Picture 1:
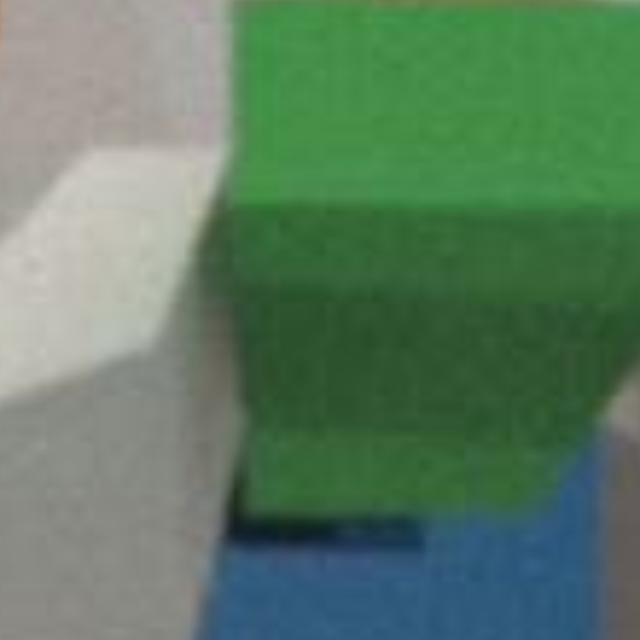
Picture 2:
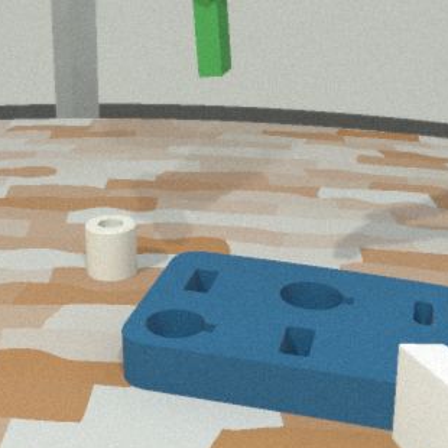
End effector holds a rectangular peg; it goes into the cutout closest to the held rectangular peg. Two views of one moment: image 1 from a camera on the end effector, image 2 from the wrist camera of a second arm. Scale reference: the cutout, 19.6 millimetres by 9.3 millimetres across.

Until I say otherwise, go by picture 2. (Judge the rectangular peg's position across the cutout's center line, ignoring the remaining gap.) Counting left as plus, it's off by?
-3 mm

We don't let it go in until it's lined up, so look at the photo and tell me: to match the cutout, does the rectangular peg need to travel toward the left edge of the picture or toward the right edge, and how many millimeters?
Toward the left edge, 3 mm

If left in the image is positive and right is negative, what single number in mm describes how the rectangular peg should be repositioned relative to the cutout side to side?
+3 mm

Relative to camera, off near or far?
Far

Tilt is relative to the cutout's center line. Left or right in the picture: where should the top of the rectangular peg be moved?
Right
